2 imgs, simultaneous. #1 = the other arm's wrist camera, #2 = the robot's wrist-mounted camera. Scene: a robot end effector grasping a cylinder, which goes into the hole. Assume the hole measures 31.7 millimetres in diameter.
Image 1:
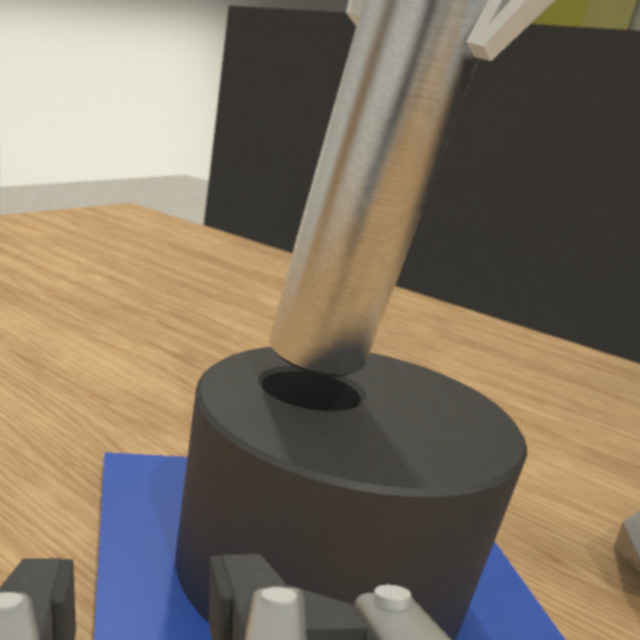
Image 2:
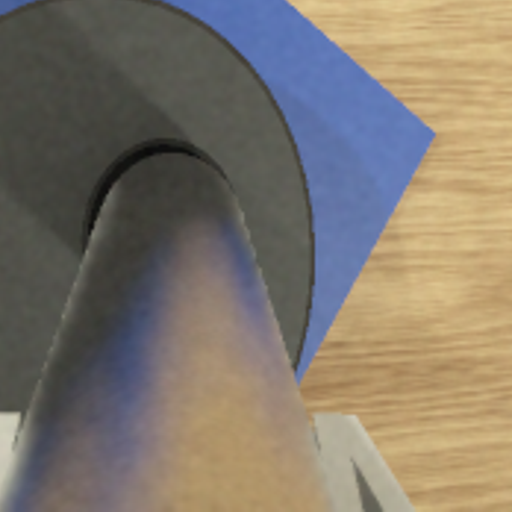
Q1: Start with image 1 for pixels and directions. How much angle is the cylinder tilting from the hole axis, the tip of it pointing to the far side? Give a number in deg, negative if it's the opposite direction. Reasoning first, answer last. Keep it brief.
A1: Tip at (315, 355)
50 mm back along its center line: (367, 194)
If it were straight, that would be at (349, 188)
The difference has a component of 2.0 px to the near side
At about 0.58 px/mm, that's 2.0 / 0.58 = 3.4 mm
Its rear end leans asin(3.4 / 50) = 4° that way, so its tip points to the far side
Final answer: 4
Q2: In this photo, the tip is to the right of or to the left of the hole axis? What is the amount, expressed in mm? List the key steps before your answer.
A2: Tip at (315, 355), hole at (311, 386)
Gap along the axis ≈ 11.0 mm
Pushed straight in, it lands at (308, 387)
Its miss has a component of 2.9 px left
Scale that way ≈ 3.17 px/mm
Offset = 2.9 / 3.17 = 0.9 mm
Final answer: left, 0.9 mm
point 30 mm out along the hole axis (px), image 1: (330, 296)
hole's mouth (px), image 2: (162, 232)
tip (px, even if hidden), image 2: (170, 240)
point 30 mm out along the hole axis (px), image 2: (180, 274)
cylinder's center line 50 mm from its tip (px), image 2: (168, 331)
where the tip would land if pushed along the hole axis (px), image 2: (164, 226)
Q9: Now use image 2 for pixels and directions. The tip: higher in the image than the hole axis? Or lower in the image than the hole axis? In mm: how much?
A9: higher, 0.9 mm
